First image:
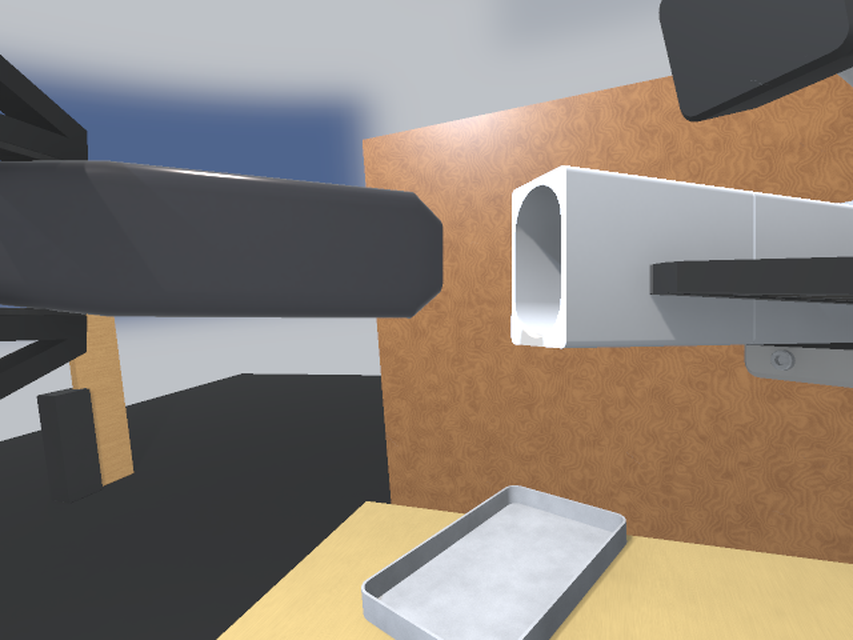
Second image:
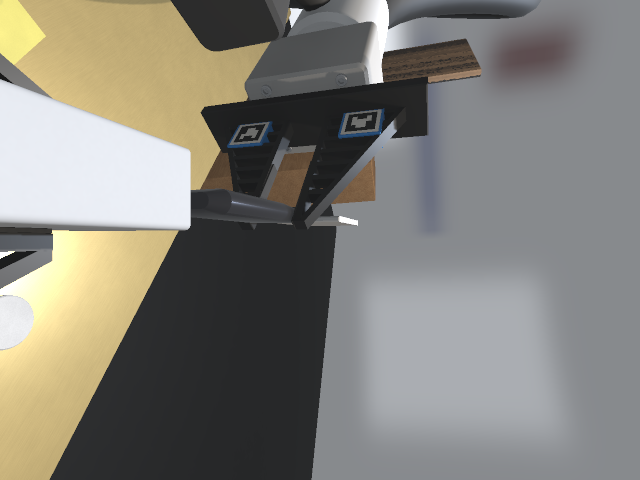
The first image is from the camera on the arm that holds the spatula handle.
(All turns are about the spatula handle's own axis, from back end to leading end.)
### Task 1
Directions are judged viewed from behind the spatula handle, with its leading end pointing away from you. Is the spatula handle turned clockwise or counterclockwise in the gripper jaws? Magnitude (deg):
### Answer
0.0°
